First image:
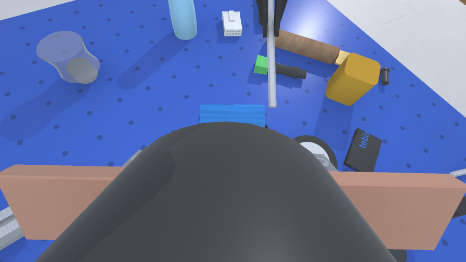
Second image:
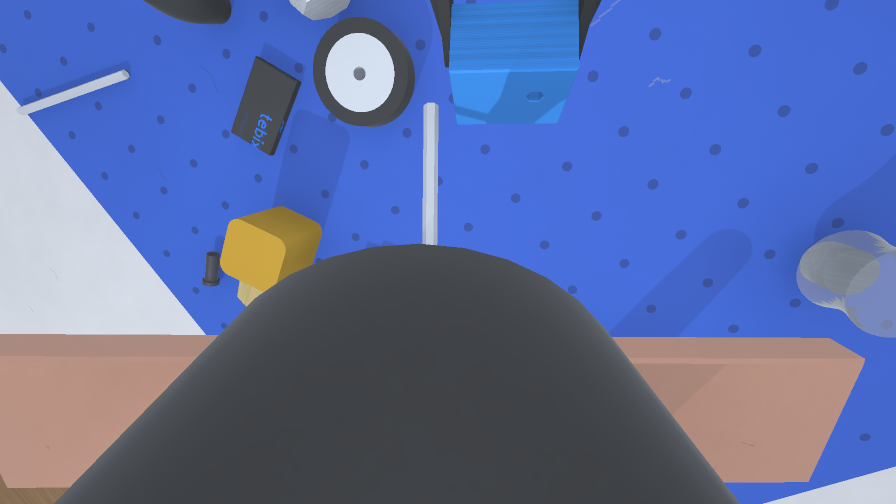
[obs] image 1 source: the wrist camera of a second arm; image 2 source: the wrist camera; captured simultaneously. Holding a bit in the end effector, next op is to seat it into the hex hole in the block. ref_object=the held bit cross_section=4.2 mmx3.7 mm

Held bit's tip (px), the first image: (272, 107)
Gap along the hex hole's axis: 0.04 cm
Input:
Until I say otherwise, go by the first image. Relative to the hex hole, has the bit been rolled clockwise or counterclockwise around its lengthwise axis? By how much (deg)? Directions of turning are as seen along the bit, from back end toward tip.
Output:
Clockwise, 8 deg
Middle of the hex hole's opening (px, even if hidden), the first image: (220, 106)
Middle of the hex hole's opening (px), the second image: (534, 97)
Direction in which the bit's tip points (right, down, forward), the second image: [0.01, -1.00, 0.01]
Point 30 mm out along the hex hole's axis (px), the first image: (221, 51)
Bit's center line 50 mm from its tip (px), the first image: (270, 23)
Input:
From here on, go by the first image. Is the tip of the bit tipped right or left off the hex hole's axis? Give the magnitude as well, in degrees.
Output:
Right, 1 deg
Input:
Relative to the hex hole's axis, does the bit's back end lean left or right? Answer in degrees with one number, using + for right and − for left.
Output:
-1
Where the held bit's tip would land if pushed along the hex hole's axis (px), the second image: (431, 103)
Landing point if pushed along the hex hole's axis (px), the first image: (272, 107)
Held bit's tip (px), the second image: (431, 104)
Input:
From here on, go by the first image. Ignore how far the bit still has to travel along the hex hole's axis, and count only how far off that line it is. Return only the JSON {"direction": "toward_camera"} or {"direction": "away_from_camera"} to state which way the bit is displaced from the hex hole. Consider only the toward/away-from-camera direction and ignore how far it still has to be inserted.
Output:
{"direction": "away_from_camera"}
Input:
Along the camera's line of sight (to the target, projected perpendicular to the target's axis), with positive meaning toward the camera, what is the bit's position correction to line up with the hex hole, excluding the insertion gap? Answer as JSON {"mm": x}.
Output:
{"mm": 4.2}
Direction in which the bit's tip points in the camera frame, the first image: [0.00, 0.99, -0.13]
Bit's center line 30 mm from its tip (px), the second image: (430, 209)
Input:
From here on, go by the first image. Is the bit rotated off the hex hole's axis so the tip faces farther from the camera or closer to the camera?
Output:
Closer
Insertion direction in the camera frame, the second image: [0.04, -0.99, 0.15]
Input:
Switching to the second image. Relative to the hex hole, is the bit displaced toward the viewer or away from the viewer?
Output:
Away from the viewer
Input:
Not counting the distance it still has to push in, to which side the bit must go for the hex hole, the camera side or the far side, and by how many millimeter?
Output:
To the camera side, 3.1 mm.
